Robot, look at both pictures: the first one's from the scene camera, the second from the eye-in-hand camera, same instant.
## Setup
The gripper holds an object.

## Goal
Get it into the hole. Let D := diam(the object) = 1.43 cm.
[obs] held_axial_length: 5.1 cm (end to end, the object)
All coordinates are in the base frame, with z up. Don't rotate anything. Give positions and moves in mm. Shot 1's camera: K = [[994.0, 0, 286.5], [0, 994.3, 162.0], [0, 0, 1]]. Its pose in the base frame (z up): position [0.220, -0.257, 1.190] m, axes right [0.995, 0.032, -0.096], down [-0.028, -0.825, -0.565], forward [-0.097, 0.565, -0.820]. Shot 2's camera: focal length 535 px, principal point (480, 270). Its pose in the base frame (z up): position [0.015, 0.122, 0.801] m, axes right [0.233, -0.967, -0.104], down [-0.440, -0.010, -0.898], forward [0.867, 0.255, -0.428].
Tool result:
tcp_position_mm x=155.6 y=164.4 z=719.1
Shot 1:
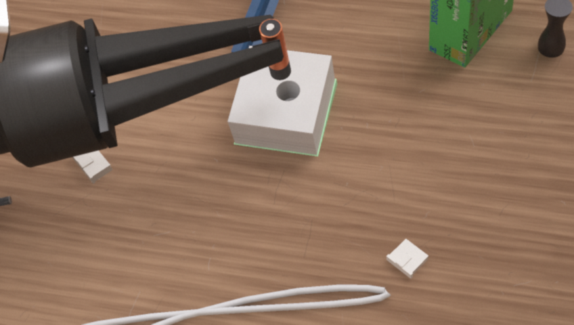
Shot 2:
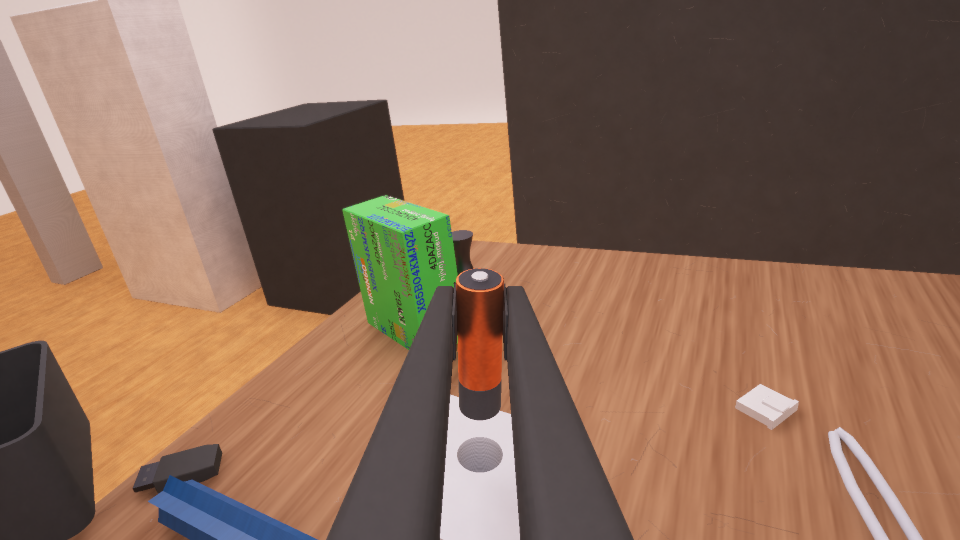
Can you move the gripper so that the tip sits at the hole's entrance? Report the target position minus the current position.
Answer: x=2.5 y=3.3 z=-24.7
